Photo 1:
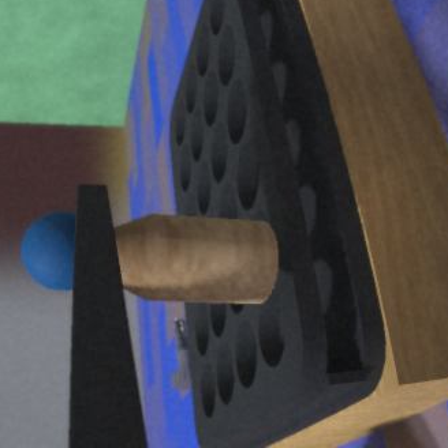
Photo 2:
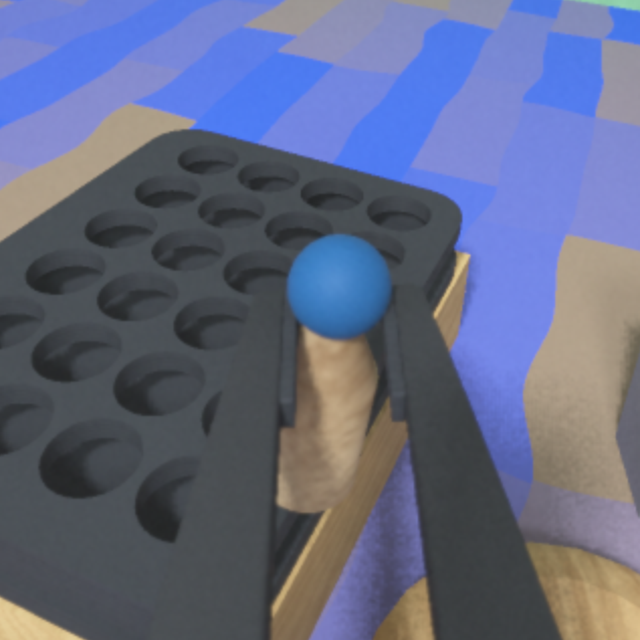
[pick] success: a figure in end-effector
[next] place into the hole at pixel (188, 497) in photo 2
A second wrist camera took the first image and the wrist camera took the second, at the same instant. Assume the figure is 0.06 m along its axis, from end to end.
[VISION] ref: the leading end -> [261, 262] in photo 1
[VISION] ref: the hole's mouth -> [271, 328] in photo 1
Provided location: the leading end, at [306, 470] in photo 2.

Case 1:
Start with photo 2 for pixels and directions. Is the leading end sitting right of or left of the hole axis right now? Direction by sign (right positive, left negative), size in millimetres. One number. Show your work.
Leading end at [306, 470], hole at [188, 497]
Gap along the axis ≈ 8.5 mm
Pushed straight in, it lands at [305, 496]
Its miss has a component of 117.0 px right
Scale that way ≈ 4.68 px/mm
Offset = 117.0 / 4.68 = 25.0 mm
So: 25.0

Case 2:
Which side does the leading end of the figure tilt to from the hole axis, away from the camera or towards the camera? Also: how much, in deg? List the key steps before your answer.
If it were straight, the figure would be seen about 40° from end-on
It's seen about 38° from end-on
Its back end leans 40 - 38 = 2° towards the camera, so its leading end points away from the camera
So: away, 2 degrees

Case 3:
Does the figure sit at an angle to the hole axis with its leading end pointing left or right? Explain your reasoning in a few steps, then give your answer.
Leading end at [306, 470]
50 mm back along its center line: [339, 290]
If it were straight, that would be at [313, 284]
The difference has a component of 24.9 px right
At about 5.43 px/mm, that's 24.9 / 5.43 = 4.6 mm
Its back end leans asin(4.6 / 50) = 5° that way, so its leading end points left
So: left
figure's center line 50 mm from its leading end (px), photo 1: [65, 251]
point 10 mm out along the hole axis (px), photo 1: [237, 330]
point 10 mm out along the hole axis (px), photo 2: [186, 465]
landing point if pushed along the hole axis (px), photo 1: [292, 261]

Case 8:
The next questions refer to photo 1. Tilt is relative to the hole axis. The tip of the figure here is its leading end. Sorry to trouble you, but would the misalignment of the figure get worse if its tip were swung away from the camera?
Yes

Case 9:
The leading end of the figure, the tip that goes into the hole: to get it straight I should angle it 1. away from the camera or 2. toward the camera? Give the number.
2

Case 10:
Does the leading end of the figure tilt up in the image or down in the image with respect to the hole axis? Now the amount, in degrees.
down, 3 degrees

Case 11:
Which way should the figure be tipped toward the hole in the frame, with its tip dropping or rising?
rising
